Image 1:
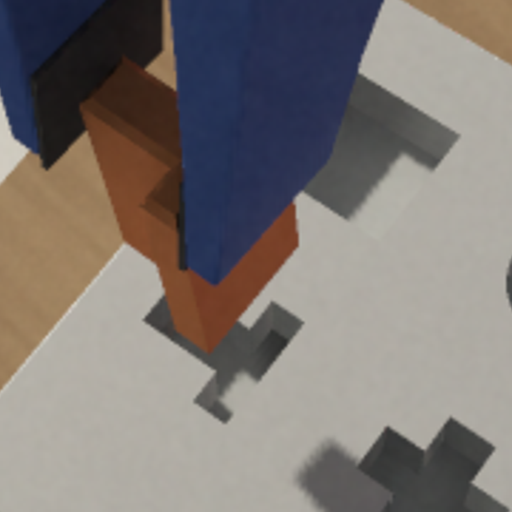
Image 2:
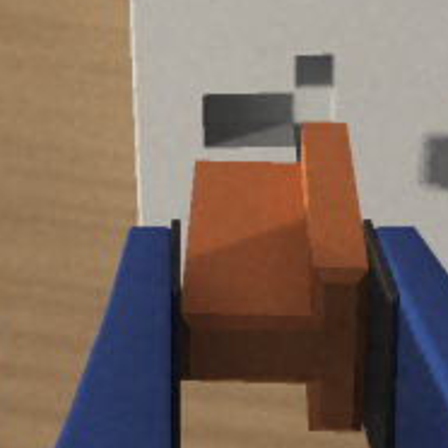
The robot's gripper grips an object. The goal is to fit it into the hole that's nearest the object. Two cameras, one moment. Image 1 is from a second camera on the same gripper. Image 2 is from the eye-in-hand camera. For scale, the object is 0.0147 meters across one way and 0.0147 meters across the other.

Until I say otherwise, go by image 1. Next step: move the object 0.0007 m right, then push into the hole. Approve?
Not yet. Swing the object's rear end 3.3° right, pivoting on its tip. Then make that move, and push it straight in.
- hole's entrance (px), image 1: [212, 335]
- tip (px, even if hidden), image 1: [198, 262]
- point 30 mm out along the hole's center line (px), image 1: [202, 222]
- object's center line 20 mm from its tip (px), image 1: [178, 179]
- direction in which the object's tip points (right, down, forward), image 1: [0.11, 0.41, 0.90]
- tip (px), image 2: [269, 186]
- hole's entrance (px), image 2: [269, 120]
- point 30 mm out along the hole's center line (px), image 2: [281, 223]
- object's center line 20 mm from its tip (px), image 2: [270, 282]
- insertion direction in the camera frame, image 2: [0.03, -0.25, 0.97]
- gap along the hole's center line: 0.0198 m
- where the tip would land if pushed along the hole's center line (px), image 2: [262, 122]
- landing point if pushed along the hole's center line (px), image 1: [205, 333]
